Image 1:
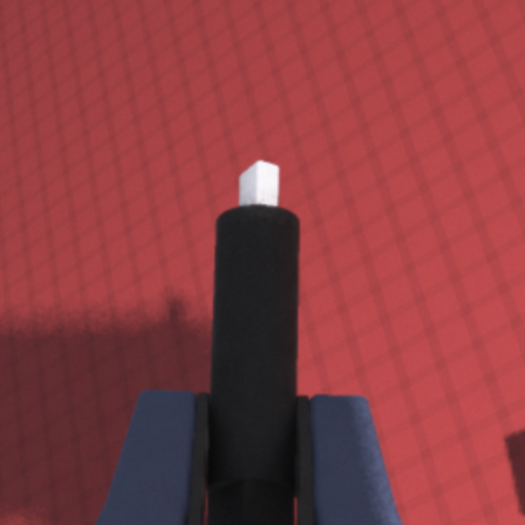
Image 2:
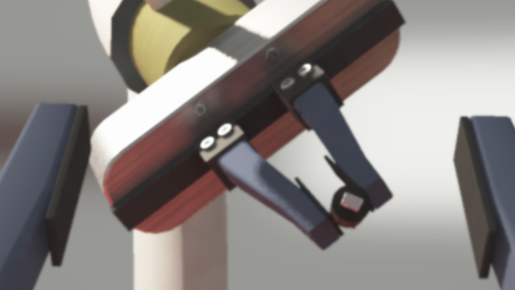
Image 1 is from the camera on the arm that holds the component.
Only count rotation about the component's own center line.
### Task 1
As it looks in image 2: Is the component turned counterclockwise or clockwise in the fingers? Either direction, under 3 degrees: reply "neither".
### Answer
Counterclockwise
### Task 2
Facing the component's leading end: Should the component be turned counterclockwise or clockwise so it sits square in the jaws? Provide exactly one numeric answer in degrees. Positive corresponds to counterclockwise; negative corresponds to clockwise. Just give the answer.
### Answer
-29
